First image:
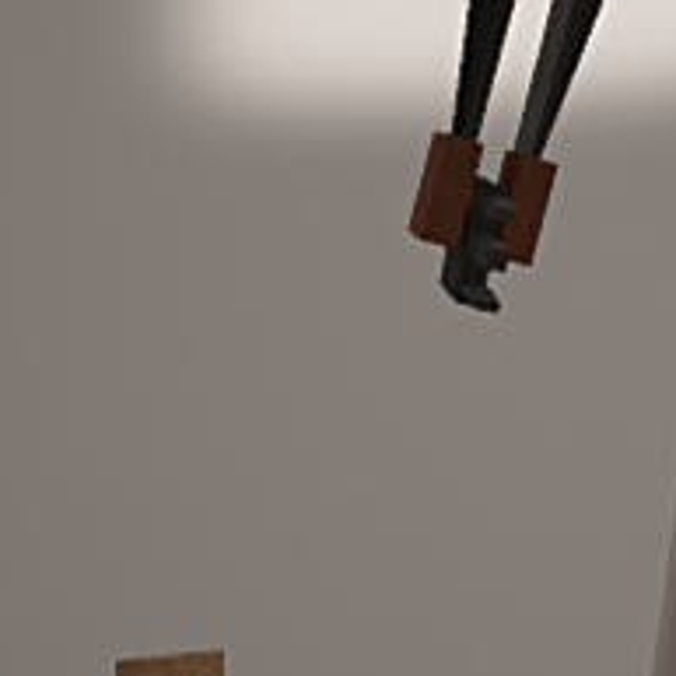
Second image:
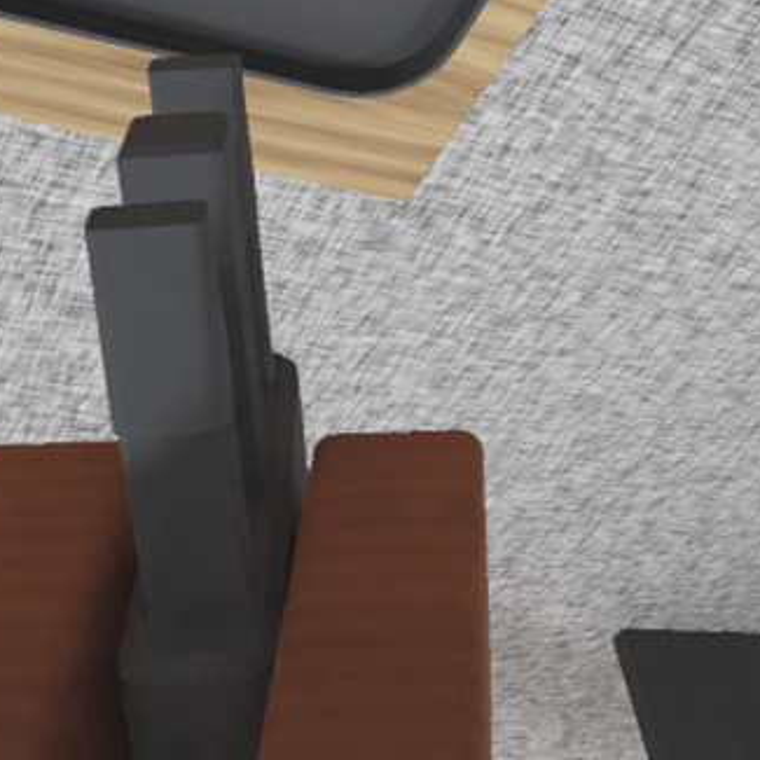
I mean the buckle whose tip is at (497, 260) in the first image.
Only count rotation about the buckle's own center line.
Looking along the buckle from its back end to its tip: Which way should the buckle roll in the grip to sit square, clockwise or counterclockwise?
Counterclockwise

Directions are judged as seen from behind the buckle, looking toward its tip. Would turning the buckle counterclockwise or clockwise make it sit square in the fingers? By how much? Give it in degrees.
Counterclockwise, 5 degrees
